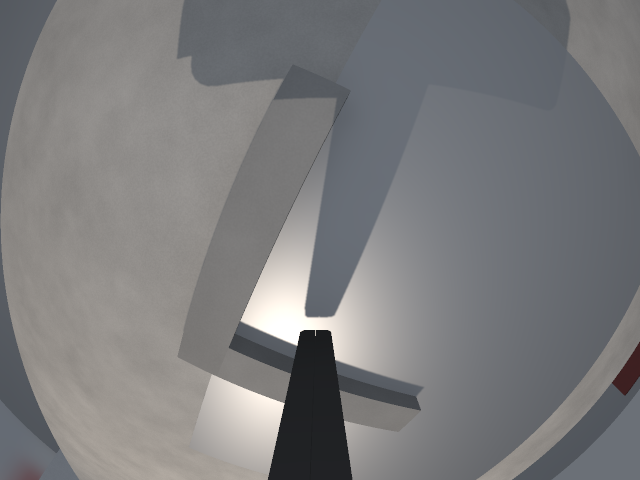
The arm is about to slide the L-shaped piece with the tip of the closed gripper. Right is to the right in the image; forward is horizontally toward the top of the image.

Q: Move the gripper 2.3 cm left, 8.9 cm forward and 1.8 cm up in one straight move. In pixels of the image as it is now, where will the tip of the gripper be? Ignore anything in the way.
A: (233, 95)

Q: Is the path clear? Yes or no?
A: Yes

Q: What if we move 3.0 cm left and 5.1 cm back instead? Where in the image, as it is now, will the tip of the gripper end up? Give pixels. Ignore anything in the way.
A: (260, 406)

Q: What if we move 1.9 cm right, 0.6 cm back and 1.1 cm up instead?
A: (364, 360)

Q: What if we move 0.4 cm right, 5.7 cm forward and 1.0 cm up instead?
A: (327, 199)

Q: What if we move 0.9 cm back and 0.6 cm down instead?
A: (316, 341)

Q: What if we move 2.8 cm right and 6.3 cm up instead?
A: (423, 464)
